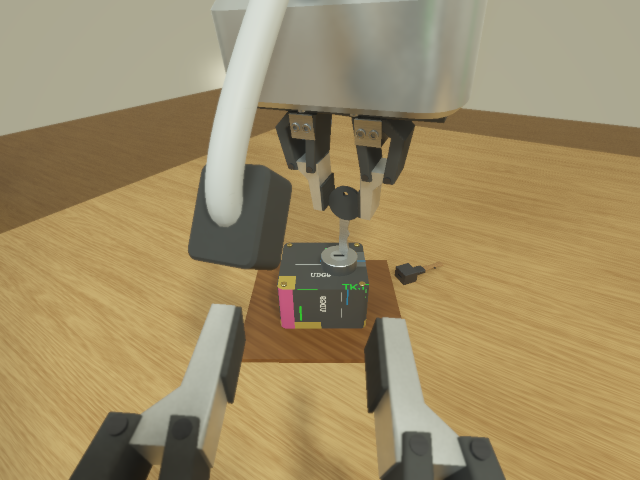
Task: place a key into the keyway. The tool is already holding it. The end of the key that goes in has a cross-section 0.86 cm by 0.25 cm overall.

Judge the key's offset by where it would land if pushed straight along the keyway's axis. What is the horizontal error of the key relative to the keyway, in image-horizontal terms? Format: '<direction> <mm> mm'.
right 4.1 mm
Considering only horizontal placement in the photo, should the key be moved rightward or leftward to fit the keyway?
It should be moved leftward.
